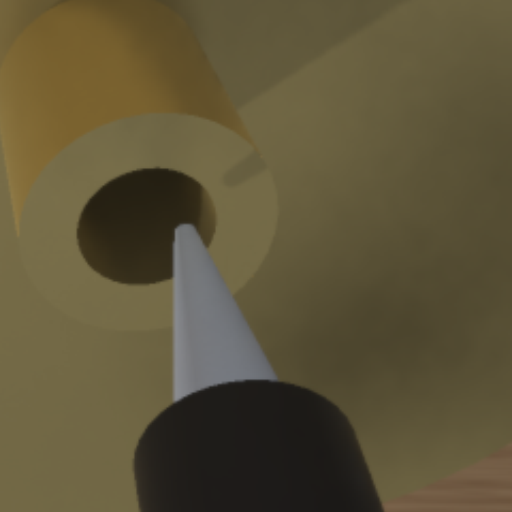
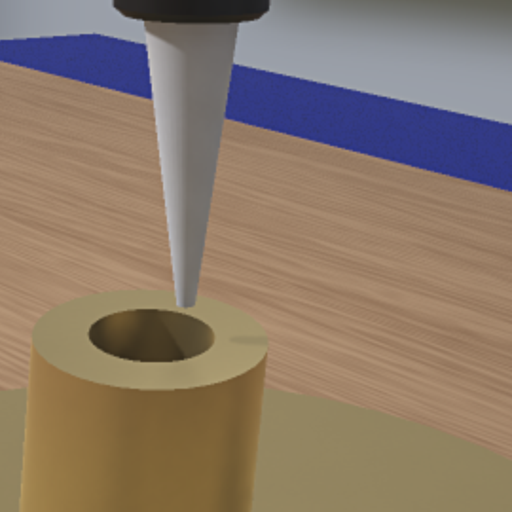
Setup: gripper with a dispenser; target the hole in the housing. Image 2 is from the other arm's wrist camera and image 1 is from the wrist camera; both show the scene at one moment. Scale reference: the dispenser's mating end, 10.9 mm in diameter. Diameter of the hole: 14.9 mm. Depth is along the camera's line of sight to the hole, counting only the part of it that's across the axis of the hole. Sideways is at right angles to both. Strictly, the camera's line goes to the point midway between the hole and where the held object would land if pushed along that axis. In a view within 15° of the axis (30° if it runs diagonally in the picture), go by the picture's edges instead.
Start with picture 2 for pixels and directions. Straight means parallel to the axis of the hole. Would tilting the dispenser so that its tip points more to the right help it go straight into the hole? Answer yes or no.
no

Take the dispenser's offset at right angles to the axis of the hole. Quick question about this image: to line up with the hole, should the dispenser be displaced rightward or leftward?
It should be displaced leftward.

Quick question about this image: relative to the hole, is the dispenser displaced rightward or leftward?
It's displaced rightward.

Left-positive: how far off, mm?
-3.6 mm
